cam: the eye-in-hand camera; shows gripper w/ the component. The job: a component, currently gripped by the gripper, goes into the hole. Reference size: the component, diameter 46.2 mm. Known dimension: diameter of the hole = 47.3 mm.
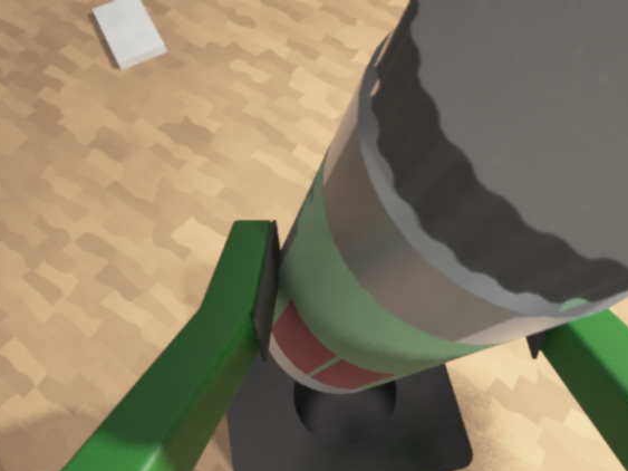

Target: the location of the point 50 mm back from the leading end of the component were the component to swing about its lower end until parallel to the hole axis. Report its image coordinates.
[325, 234]
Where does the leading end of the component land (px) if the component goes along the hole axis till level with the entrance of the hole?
[346, 383]
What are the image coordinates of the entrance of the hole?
[344, 391]
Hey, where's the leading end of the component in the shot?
[336, 314]
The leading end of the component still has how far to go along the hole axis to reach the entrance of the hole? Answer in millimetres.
Can't tell exactly from nearly end-on: probably 71 to 97 mm. A look from the side would settle it.
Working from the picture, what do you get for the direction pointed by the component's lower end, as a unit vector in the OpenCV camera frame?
[-0.28, 0.32, 0.90]
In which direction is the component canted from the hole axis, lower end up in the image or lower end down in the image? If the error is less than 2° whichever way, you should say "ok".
up
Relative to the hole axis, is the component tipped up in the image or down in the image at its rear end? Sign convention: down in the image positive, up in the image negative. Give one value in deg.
5.7
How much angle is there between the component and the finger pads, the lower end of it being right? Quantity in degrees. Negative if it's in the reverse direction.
-17.6
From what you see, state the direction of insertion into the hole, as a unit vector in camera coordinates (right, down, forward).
[0.03, 0.43, 0.90]
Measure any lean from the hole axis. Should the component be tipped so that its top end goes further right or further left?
left
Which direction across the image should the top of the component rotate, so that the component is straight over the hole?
Left
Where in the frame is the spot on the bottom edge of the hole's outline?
[344, 445]
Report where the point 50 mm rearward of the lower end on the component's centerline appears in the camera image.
[397, 260]
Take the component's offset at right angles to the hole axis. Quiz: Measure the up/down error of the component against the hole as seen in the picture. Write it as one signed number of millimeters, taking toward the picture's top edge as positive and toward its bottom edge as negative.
+3.6 mm
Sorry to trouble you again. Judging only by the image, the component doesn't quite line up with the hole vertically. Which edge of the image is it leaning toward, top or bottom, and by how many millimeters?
Top, 3.6 mm
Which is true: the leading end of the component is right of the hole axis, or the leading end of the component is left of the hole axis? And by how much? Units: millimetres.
right, 0.6 mm
